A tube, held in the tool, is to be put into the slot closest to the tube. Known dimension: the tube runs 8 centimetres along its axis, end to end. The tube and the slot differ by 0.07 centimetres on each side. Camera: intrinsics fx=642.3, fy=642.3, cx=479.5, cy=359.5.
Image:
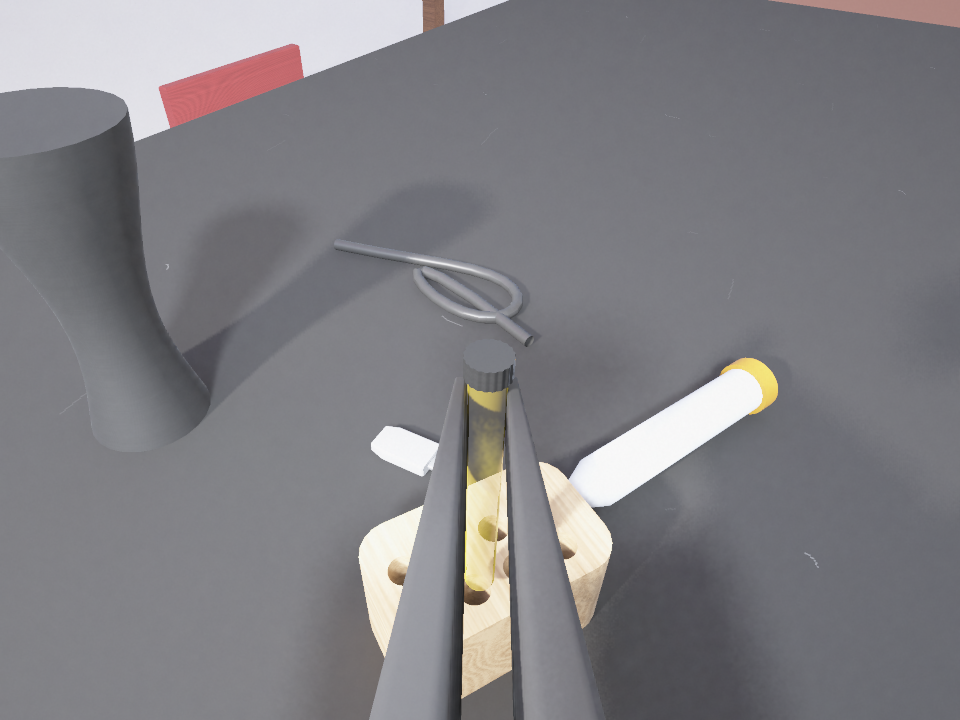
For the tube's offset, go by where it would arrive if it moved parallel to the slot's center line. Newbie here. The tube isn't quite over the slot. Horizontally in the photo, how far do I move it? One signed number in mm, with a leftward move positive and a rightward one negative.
+1.2 mm
